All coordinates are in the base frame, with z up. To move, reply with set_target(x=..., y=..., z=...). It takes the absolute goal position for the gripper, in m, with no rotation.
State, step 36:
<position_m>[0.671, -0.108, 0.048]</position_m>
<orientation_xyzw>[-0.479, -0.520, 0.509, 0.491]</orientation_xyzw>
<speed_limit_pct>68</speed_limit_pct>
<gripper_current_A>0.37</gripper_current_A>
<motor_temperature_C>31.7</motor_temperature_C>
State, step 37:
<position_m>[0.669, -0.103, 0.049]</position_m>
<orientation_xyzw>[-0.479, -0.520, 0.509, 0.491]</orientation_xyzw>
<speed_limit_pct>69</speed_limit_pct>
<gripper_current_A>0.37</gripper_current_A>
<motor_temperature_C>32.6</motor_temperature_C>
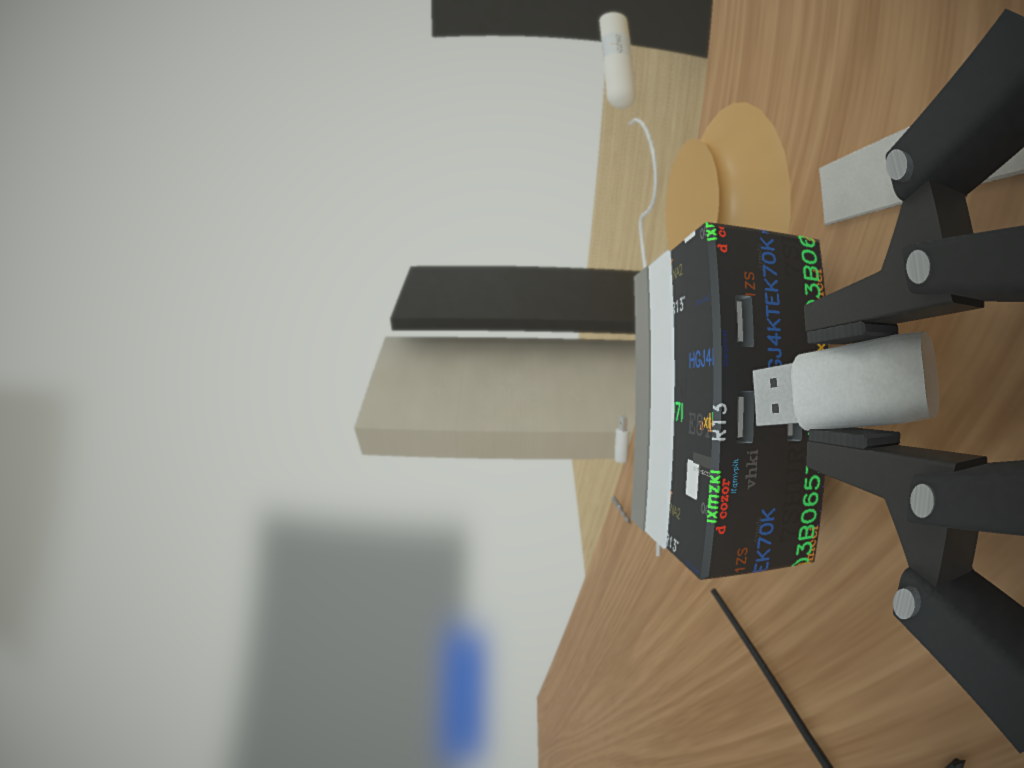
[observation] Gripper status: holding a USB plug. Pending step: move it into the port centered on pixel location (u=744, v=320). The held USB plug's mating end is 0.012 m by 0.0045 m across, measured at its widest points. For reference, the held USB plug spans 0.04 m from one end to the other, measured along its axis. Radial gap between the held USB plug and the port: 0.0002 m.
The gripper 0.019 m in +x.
set_target(x=0.688, y=-0.103, z=0.049)
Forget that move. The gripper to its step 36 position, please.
set_target(x=0.671, y=-0.108, z=0.048)
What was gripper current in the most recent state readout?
0.37 A
